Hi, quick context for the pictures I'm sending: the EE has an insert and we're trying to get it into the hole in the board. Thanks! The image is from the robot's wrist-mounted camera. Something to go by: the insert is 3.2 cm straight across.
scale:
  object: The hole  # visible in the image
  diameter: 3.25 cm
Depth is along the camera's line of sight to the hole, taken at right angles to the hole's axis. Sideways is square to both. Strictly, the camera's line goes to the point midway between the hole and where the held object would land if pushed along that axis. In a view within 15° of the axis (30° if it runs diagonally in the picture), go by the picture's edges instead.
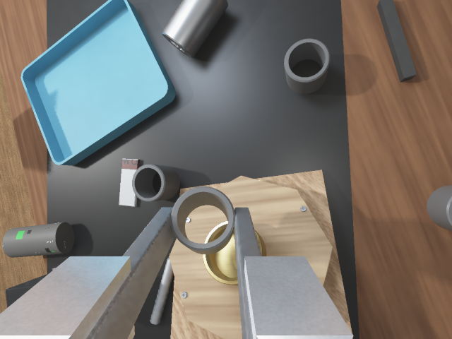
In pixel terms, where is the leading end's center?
(206, 226)
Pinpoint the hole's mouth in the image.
(231, 250)
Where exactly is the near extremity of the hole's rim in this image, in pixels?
(253, 263)
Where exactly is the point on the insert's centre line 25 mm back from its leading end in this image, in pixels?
(203, 218)
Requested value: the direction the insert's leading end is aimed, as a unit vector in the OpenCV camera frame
[0.00, 0.36, 0.93]
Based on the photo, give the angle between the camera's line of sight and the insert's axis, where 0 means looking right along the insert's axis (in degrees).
10°
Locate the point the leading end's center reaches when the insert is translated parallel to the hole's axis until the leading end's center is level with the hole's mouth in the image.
(220, 234)
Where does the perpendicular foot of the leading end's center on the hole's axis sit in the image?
(218, 244)
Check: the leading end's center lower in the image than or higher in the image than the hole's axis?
Higher
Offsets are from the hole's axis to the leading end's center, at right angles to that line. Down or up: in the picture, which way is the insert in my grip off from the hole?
up
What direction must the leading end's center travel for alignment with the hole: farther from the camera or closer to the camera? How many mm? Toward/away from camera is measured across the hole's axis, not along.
Closer, 12 mm
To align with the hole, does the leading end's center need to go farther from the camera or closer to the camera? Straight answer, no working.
Closer
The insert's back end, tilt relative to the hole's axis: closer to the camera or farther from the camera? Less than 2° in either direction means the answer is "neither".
Closer
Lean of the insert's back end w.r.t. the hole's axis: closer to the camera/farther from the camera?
Closer
